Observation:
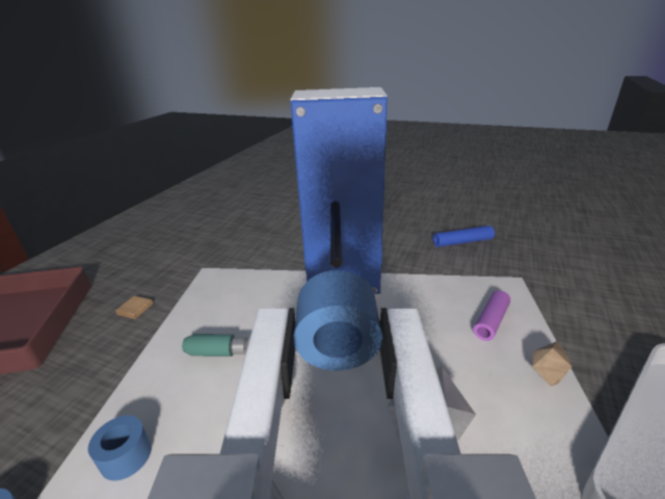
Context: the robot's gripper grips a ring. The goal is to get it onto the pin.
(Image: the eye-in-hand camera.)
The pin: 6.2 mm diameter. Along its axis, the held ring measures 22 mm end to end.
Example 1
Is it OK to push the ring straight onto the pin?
Yes. It's lined up and straight, so push it straight on.
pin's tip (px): (336,264)
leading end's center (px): (336,302)
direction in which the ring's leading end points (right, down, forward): [-0.01, -0.52, 0.85]
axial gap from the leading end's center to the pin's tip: 34.3 mm
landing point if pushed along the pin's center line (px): (335,257)
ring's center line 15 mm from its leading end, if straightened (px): (337,327)
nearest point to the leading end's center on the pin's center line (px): (336,309)
